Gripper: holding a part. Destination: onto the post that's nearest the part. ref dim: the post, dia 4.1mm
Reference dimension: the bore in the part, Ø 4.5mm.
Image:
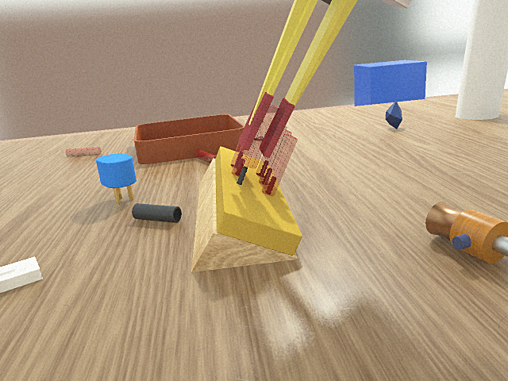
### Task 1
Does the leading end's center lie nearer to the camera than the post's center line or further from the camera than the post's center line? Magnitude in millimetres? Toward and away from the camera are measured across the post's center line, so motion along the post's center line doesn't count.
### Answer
Can't tell exactly from this view: probably between 9.0 mm nearer and 4.0 mm further. I'd look again from closer, or from another side.
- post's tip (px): (245, 167)
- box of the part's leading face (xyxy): [242, 162, 256, 169]
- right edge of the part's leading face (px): (256, 168)
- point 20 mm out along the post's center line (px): (255, 141)

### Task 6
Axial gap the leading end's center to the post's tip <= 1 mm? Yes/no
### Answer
no
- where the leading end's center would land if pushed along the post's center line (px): (247, 169)
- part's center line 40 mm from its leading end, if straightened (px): (270, 111)
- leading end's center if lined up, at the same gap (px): (247, 163)
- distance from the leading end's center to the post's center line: 5.8 mm
